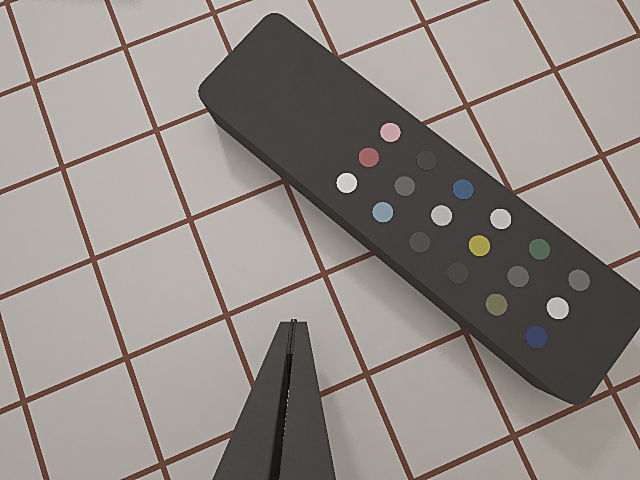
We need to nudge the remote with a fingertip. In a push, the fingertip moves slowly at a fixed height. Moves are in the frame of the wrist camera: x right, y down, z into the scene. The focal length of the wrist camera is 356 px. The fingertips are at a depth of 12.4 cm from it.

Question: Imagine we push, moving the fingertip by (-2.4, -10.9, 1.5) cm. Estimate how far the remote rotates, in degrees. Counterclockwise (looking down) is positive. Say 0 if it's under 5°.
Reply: -14
